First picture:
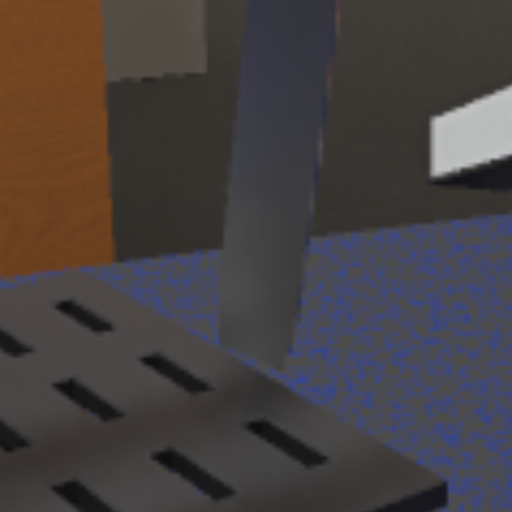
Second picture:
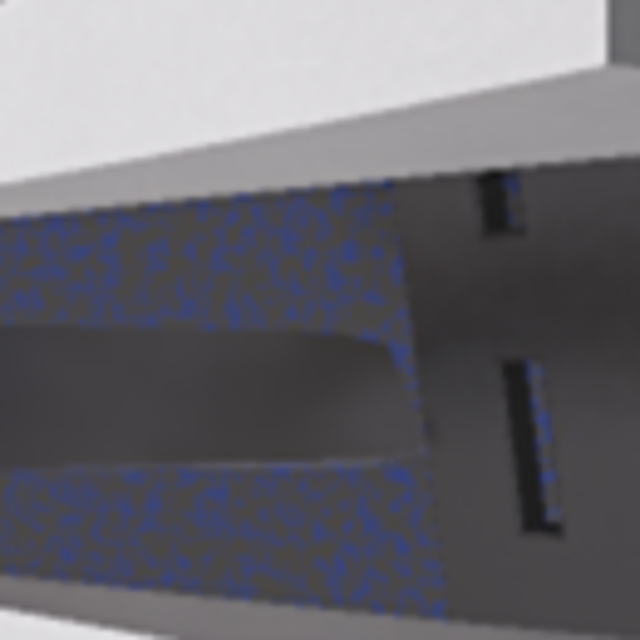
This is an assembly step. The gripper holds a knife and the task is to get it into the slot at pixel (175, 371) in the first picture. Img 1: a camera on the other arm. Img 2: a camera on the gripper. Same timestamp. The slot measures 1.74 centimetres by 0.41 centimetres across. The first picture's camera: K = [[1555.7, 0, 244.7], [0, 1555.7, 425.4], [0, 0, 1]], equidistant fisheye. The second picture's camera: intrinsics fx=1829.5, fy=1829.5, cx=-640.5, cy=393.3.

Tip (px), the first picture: (251, 357)
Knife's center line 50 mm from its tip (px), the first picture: (285, 76)
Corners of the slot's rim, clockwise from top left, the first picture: (136, 356), (157, 350), (215, 386), (194, 392)
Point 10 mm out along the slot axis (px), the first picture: (172, 314)
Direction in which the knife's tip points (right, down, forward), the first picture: [-0.10, 0.80, 0.60]
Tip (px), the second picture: (407, 397)
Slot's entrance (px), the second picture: (528, 448)
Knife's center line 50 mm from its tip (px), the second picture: (42, 396)
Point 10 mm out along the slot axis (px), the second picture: (461, 471)
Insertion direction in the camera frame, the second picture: [0.90, -0.21, 0.39]
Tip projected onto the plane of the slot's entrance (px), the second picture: (415, 394)
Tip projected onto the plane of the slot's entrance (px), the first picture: (251, 364)

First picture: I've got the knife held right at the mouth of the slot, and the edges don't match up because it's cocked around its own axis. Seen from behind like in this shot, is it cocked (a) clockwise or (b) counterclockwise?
b

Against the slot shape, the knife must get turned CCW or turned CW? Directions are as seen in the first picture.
CW

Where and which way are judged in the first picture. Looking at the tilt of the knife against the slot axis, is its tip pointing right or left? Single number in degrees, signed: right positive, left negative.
-6

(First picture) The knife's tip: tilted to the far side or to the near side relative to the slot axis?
Far side

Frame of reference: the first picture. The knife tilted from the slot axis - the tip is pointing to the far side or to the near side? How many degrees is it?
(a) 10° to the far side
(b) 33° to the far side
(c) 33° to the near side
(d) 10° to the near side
a

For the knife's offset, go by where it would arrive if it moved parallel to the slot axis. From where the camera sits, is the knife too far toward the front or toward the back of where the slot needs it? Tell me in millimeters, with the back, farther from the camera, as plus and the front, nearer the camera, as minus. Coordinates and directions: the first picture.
+1.7 mm

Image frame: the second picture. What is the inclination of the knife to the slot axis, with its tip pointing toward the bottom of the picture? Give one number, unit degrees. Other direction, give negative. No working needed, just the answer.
+11

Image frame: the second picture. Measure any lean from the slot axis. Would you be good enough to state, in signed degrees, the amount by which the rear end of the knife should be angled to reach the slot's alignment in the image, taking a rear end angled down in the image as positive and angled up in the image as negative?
+11°

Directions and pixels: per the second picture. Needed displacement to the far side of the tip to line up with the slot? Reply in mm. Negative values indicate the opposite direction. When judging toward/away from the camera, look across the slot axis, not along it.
-9.2
